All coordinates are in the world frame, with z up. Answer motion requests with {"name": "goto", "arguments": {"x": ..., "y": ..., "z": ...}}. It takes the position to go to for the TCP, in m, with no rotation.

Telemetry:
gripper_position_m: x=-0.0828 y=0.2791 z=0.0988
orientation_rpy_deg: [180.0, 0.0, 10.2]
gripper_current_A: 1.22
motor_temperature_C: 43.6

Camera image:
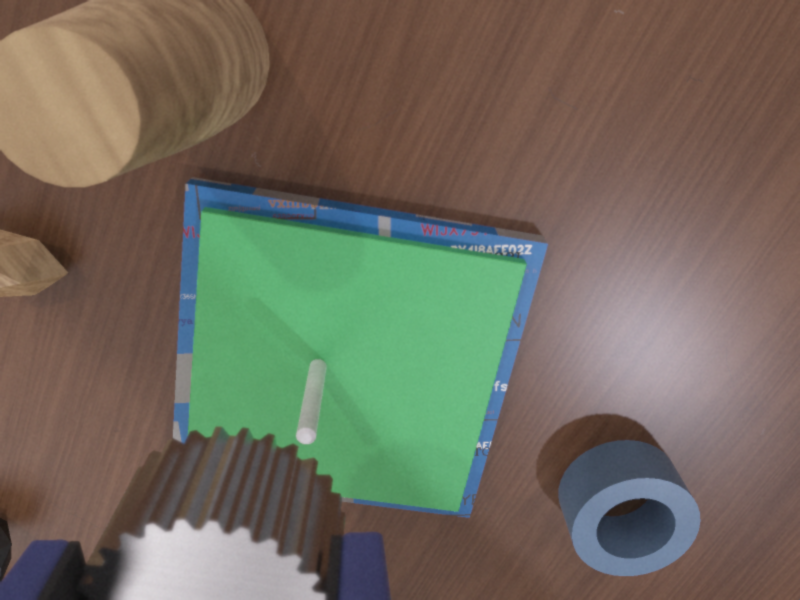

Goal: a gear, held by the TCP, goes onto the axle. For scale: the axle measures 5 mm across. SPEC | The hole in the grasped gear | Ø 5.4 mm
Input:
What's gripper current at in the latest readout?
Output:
1.22 A
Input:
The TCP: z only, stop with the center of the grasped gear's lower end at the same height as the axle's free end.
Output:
{"name": "goto", "arguments": {"x": -0.0828, "y": 0.2791, "z": 0.0549}}
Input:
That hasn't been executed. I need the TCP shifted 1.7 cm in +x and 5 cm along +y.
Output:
{"name": "goto", "arguments": {"x": -0.0658, "y": 0.3291, "z": 0.0988}}
